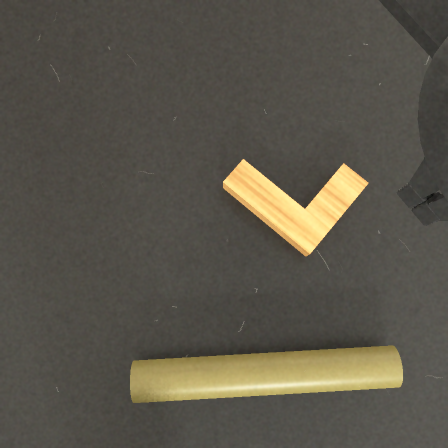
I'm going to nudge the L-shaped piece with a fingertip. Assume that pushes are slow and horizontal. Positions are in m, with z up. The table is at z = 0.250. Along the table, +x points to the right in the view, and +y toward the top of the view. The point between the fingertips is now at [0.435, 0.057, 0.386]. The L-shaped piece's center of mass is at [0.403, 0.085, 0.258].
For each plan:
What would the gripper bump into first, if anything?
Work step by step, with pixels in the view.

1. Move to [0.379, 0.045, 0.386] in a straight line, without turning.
Path of the gripper's tip: [416, 204] to [287, 233]
Height above the table: 0.136 m to 0.136 m
Nothing is in the way.
Answer: Nothing
